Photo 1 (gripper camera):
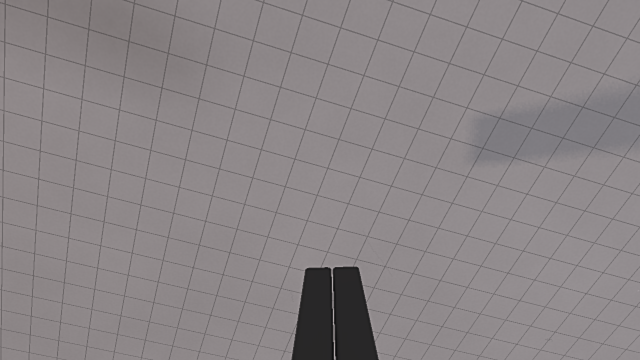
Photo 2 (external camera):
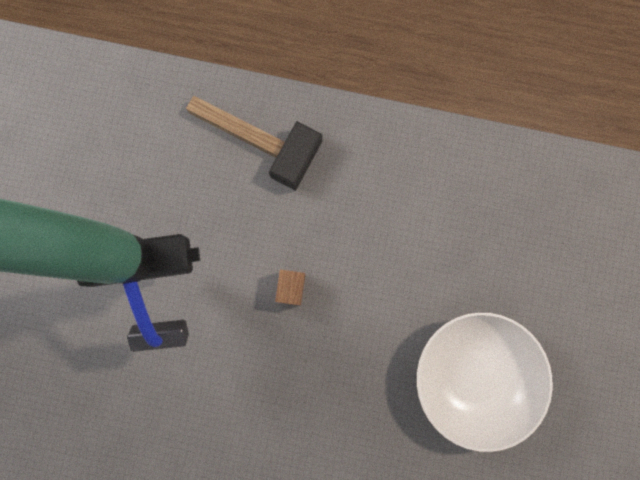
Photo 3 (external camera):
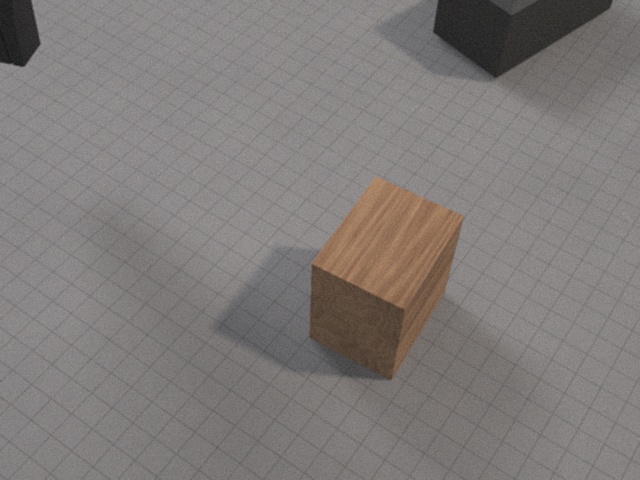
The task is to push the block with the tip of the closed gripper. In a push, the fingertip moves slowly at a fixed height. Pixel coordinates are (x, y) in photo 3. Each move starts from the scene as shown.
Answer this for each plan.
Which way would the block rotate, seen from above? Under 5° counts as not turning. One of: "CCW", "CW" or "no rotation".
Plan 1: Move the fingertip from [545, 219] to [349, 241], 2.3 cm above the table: CCW
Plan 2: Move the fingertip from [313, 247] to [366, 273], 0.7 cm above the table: CW
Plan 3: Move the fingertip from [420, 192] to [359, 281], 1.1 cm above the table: CCW
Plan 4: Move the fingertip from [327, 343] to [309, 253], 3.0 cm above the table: CW
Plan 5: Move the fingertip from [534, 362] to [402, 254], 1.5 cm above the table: CCW
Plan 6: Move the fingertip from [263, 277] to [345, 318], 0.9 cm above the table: CCW
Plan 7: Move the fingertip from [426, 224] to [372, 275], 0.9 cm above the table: CCW
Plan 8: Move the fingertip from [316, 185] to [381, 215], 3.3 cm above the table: CW
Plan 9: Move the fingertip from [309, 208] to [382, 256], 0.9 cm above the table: CW
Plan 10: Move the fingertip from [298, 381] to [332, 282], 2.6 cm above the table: CW
